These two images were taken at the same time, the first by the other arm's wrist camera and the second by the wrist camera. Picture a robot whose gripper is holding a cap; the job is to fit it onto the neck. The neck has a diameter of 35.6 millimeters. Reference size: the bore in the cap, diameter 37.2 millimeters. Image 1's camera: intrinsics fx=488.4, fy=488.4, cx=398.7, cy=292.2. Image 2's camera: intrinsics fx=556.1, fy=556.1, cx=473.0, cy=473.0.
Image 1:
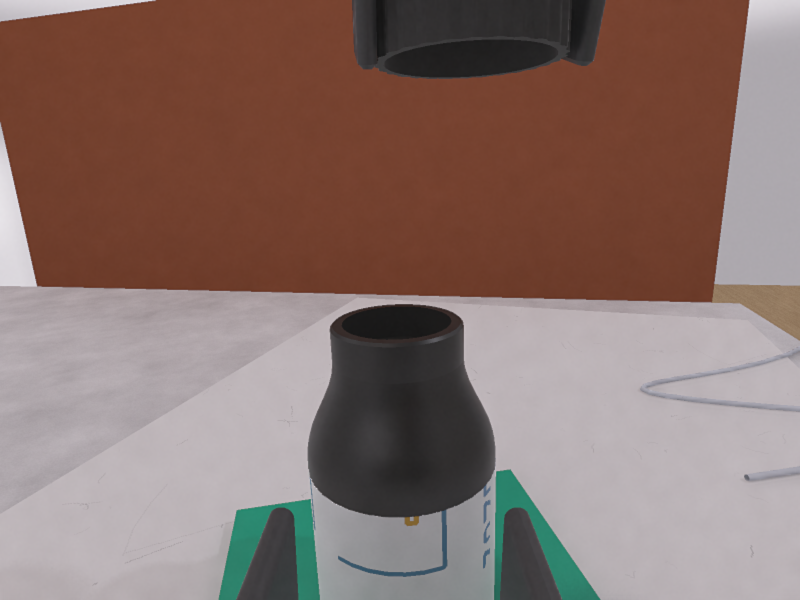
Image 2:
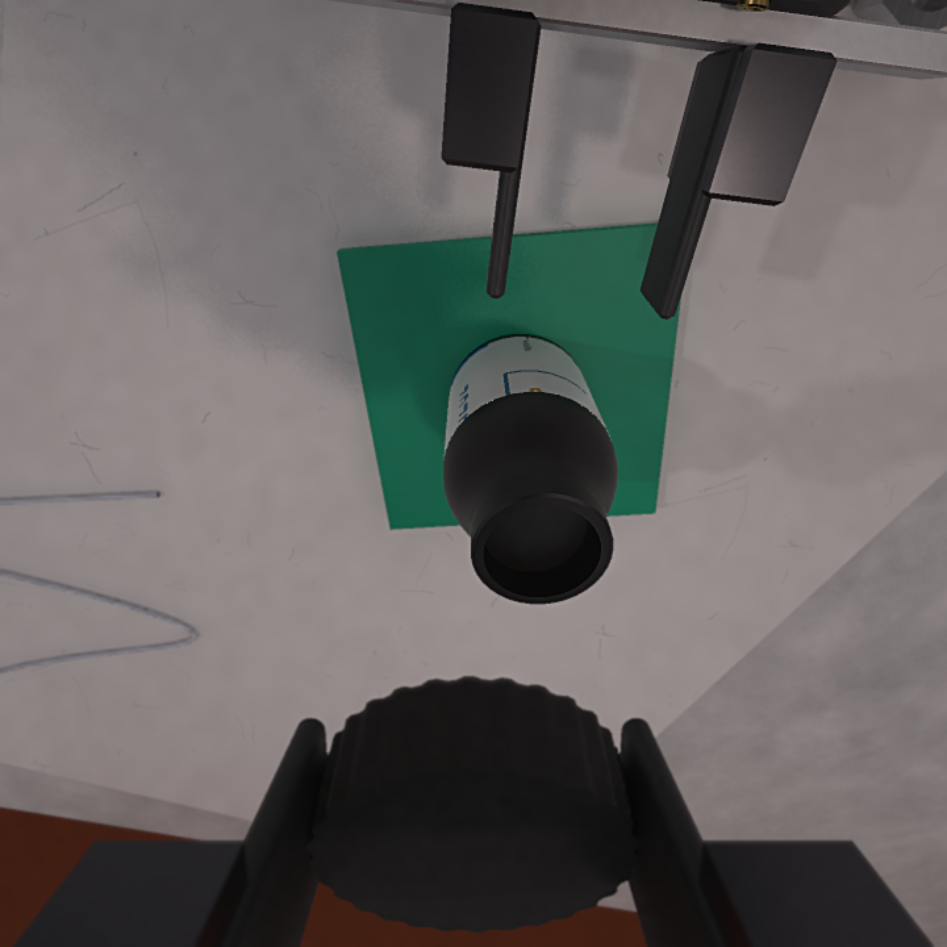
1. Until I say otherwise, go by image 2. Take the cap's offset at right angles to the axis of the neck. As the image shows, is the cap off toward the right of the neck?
No
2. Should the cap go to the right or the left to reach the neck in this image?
The right
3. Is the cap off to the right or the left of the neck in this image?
The left
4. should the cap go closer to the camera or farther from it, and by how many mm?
farther from the camera, 12.7 mm
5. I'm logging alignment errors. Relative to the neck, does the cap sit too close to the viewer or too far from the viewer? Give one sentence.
It sits too close to the viewer.
